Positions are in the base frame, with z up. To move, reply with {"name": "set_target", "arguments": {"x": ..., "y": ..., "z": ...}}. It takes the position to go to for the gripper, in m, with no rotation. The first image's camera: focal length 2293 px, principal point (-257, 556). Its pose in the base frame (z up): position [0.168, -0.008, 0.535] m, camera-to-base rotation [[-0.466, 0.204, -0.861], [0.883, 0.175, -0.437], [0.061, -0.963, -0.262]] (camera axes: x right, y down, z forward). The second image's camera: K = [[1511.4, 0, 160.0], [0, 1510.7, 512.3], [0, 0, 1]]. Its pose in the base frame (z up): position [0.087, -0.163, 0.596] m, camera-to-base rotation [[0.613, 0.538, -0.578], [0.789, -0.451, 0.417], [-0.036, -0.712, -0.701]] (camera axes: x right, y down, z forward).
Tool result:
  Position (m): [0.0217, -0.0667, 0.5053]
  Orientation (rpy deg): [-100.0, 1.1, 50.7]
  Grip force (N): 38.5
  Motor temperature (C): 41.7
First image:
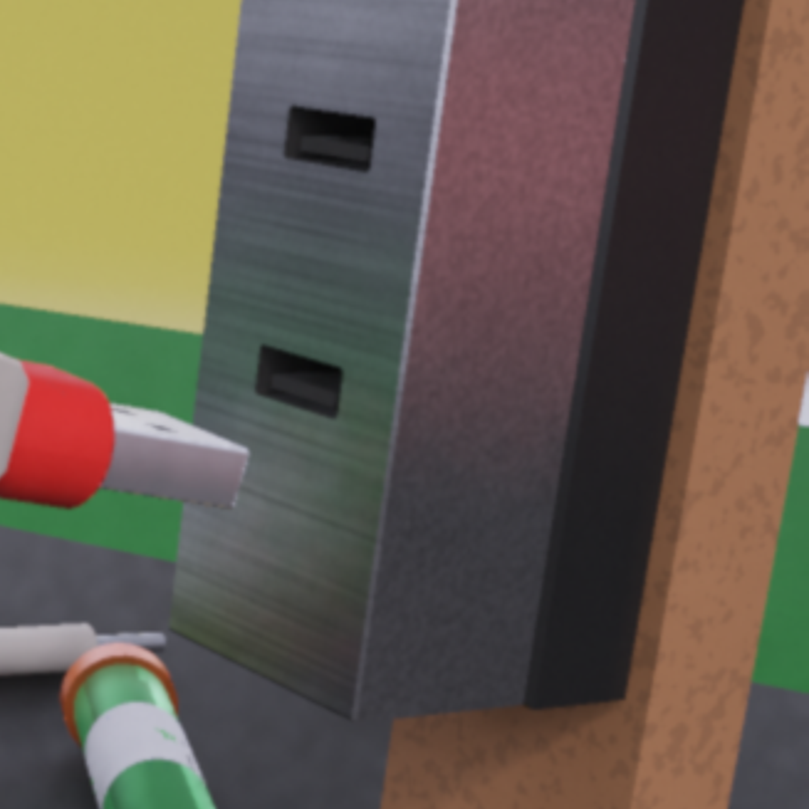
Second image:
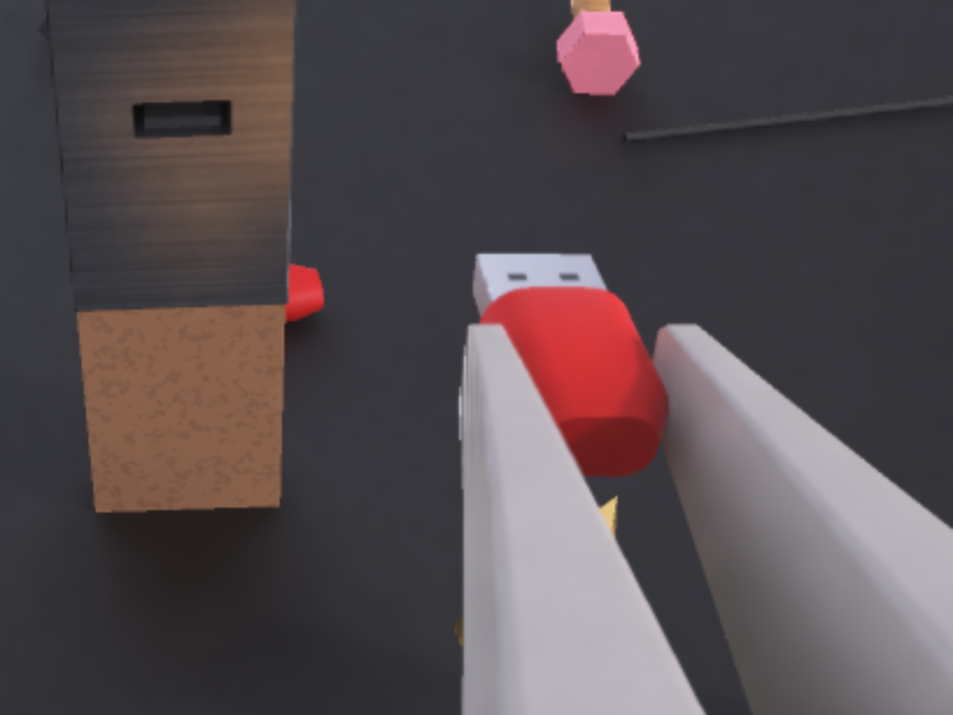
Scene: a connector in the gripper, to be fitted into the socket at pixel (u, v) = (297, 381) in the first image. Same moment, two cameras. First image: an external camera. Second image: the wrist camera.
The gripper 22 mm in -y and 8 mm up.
{"name": "set_target", "arguments": {"x": 0.0217, "y": -0.0887, "z": 0.5133}}
